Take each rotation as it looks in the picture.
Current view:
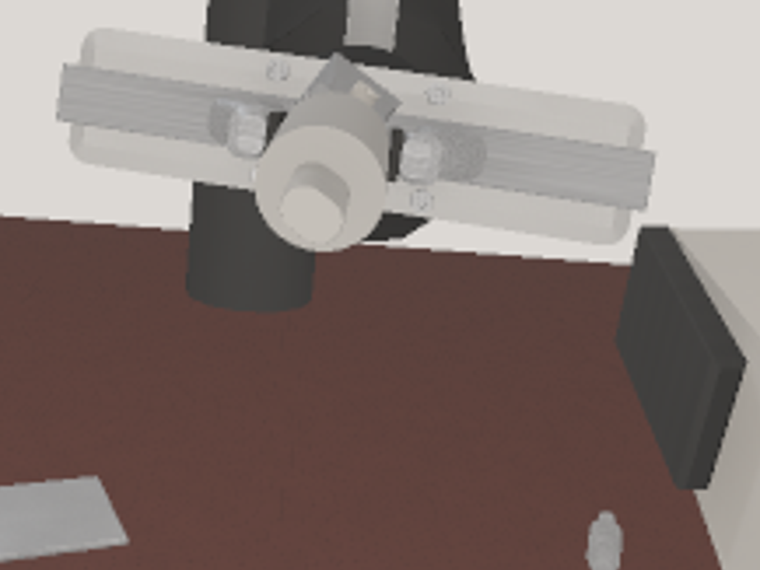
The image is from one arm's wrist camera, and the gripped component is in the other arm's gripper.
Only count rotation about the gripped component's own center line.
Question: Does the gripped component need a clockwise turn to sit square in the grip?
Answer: no
